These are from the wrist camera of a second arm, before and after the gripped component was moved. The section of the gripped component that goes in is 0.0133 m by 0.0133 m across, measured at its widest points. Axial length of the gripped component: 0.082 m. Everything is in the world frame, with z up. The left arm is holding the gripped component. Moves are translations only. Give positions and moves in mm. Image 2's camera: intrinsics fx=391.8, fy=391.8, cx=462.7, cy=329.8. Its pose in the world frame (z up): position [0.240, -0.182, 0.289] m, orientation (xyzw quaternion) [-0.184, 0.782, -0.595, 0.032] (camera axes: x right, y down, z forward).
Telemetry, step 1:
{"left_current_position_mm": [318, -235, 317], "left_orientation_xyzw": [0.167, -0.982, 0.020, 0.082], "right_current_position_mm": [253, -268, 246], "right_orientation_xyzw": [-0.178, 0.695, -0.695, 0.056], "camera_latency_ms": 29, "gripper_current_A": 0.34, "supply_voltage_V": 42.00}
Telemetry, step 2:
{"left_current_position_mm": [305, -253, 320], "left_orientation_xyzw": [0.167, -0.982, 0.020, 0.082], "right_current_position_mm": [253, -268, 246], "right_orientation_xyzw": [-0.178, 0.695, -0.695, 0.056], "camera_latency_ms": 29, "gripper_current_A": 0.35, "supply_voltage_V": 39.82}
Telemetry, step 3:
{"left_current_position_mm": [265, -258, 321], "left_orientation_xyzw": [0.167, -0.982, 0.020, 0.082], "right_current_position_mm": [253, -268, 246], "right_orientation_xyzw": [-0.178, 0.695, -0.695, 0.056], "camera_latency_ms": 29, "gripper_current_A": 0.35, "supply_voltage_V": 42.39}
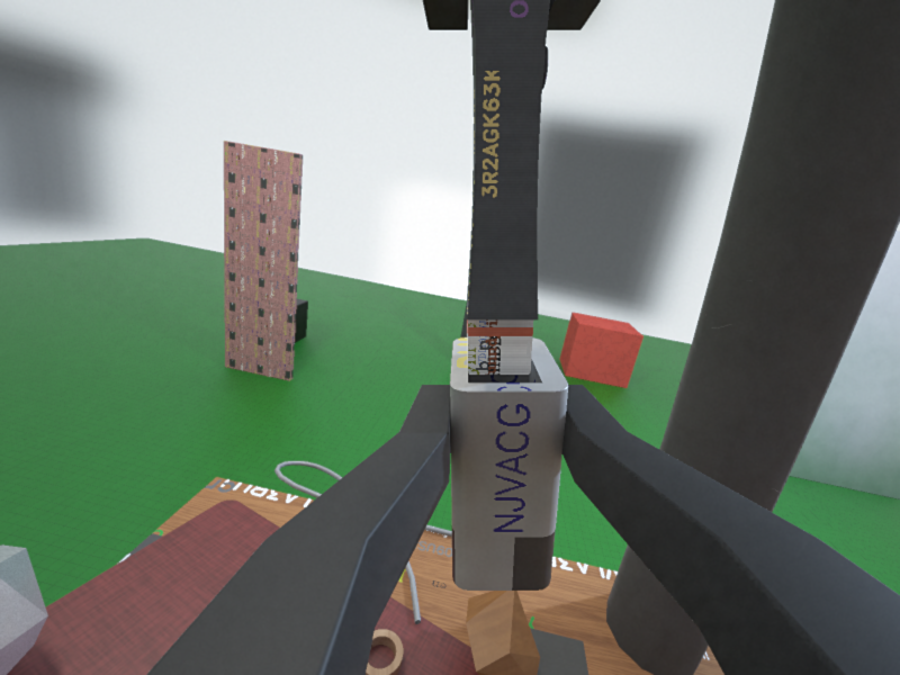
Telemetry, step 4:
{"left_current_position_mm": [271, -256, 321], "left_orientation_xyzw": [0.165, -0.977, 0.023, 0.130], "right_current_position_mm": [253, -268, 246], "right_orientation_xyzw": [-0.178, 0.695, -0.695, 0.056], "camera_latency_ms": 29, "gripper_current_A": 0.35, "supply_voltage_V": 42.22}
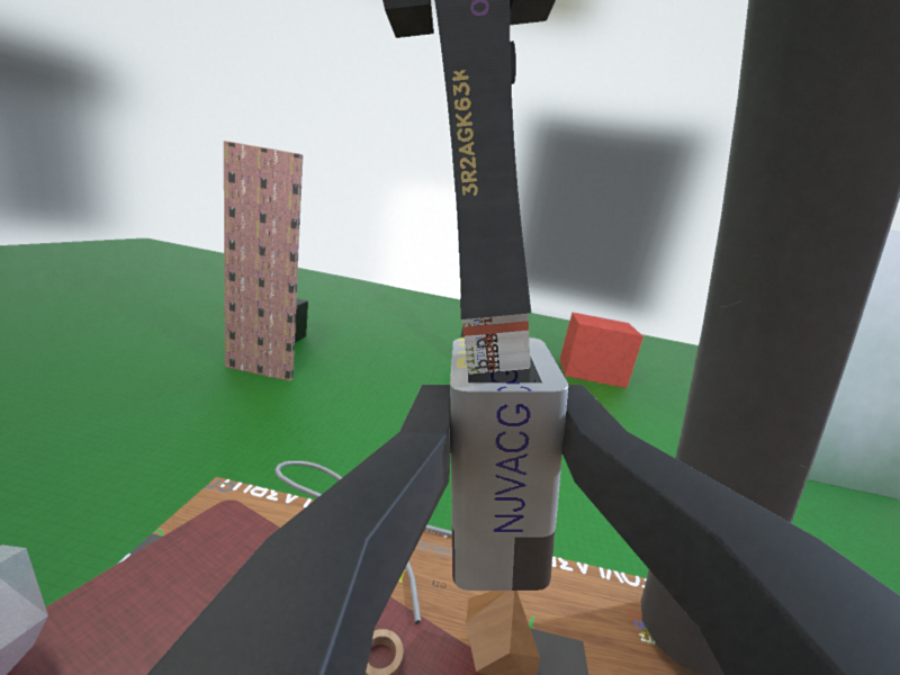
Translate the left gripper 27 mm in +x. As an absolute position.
[298, -256, 321]
